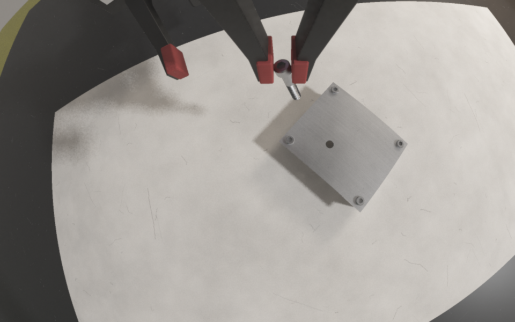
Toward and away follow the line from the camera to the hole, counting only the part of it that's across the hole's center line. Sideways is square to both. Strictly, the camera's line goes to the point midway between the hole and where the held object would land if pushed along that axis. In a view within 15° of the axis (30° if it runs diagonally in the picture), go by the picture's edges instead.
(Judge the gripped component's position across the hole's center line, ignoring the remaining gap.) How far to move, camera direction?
3.7 mm toward the camera.
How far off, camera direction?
3.7 mm too far from the camera.
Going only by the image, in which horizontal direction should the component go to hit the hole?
Rightward
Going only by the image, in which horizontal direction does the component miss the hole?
Leftward
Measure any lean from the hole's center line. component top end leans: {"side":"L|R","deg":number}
{"side":"L","deg":14.8}
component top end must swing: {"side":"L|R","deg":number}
{"side":"R","deg":14.8}
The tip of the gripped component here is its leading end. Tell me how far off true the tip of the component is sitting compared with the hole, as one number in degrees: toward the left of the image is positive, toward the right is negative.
-14.8°
